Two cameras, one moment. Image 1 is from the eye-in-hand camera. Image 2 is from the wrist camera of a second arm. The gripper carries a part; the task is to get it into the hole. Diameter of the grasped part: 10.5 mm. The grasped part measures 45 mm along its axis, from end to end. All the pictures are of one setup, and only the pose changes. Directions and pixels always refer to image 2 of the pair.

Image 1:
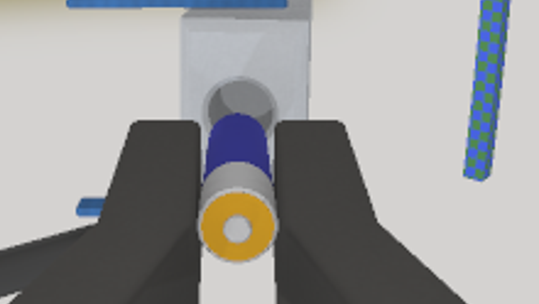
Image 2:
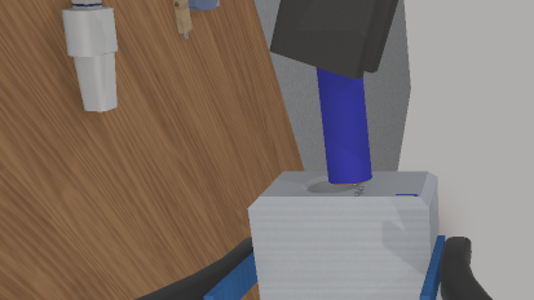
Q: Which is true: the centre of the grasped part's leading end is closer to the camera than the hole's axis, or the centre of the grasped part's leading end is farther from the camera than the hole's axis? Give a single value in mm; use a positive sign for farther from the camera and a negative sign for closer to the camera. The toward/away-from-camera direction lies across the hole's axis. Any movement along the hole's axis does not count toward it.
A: -1

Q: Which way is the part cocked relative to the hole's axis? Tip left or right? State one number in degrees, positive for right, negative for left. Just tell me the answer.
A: +1
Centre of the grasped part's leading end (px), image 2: (350, 180)
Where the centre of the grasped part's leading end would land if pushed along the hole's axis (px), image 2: (350, 184)

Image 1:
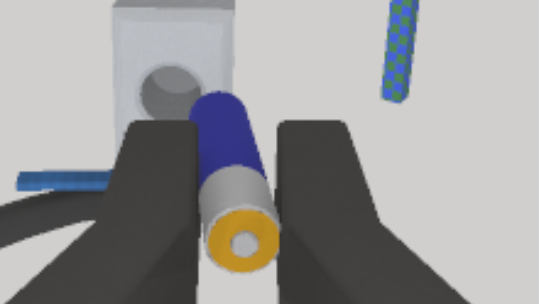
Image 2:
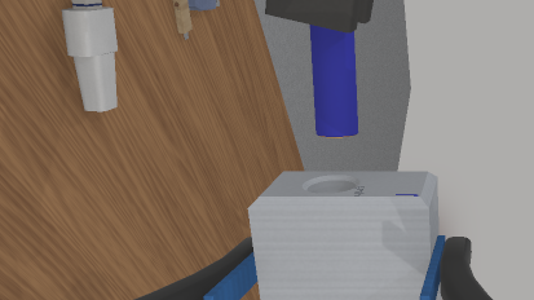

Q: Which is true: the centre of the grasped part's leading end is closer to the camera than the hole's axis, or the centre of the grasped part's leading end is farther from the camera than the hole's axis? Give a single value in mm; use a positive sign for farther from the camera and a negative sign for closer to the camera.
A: +9

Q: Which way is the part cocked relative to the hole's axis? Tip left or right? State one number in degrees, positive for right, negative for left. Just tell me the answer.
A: -2
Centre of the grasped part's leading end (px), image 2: (337, 134)
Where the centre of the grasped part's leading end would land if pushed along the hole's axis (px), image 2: (340, 171)

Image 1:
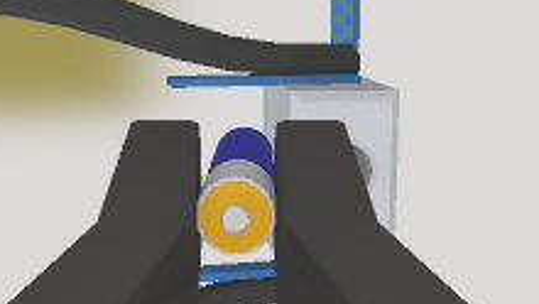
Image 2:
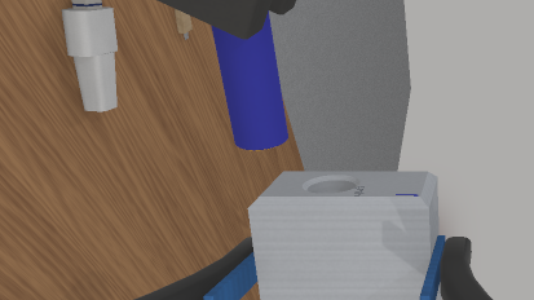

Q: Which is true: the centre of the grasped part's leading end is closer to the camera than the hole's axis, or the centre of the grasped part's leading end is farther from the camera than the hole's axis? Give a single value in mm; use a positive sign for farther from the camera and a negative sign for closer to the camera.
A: -20

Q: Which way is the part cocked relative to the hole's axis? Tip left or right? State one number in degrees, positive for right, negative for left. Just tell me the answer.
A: +2
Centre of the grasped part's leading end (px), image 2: (262, 141)
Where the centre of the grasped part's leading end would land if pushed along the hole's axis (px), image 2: (271, 219)

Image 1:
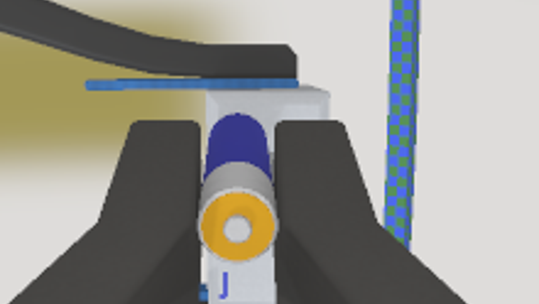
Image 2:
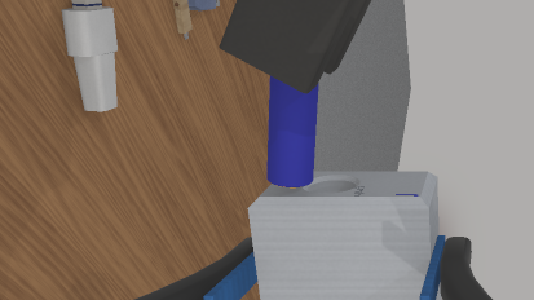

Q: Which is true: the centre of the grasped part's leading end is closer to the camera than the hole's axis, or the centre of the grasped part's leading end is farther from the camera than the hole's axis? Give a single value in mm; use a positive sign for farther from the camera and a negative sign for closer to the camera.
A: -3

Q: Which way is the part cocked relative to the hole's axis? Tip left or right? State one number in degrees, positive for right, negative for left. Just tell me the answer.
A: -8
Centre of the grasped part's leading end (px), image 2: (290, 180)
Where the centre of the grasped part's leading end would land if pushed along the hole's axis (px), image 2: (291, 191)

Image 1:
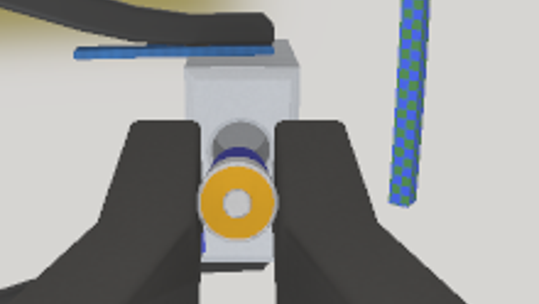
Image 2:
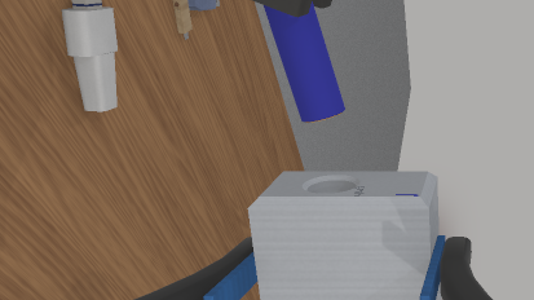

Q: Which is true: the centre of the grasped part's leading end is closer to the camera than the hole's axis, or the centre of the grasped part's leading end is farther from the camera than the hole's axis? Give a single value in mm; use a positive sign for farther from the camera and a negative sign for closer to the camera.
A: 0

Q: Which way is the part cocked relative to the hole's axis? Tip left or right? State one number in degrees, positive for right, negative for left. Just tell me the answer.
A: +12
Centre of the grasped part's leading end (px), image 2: (324, 116)
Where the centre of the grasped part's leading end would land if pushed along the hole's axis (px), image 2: (330, 184)

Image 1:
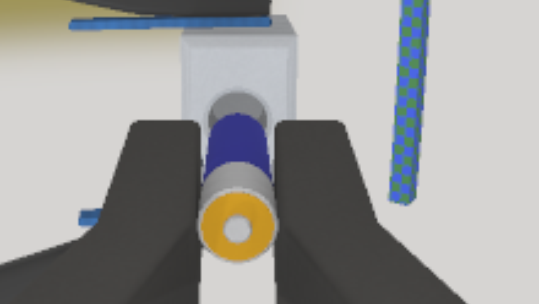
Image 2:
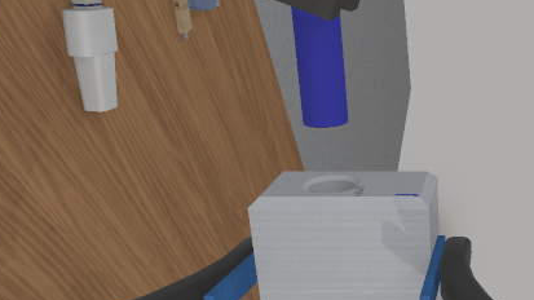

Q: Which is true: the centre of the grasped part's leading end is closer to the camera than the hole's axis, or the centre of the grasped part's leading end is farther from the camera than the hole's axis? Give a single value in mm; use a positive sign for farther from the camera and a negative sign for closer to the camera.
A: 0

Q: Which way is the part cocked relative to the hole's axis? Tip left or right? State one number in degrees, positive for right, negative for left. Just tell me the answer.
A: 0
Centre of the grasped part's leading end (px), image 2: (326, 123)
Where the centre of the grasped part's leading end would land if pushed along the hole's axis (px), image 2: (331, 183)
